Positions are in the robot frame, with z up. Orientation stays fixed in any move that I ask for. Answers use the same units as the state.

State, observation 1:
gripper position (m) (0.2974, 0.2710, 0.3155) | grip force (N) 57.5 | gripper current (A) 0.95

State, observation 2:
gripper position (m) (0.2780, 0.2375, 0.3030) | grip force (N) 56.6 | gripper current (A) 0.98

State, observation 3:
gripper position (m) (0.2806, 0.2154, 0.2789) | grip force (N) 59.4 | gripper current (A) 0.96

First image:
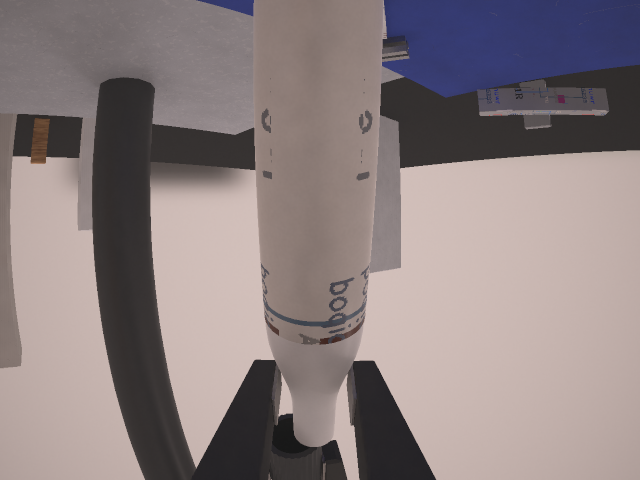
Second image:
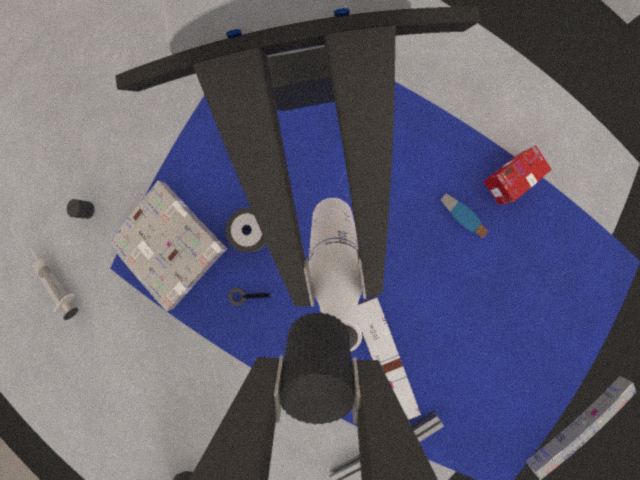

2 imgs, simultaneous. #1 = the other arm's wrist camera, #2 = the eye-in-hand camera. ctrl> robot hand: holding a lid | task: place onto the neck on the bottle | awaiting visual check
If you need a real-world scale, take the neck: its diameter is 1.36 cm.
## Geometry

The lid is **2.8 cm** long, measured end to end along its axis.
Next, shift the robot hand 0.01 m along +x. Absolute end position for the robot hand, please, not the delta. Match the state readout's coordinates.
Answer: (0.2906, 0.2154, 0.2789)
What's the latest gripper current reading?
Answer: 0.96 A
